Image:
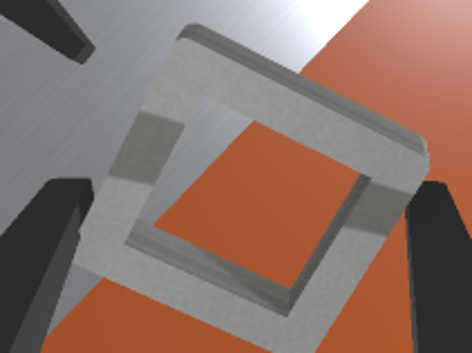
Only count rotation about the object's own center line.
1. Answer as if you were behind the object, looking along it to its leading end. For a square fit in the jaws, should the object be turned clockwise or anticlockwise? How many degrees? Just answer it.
28.0 degrees anticlockwise

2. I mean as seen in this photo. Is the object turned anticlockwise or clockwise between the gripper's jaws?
Clockwise

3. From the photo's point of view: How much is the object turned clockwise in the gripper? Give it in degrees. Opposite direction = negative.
+28.0

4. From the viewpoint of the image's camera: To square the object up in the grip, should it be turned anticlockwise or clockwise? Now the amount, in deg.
28.0 degrees anticlockwise
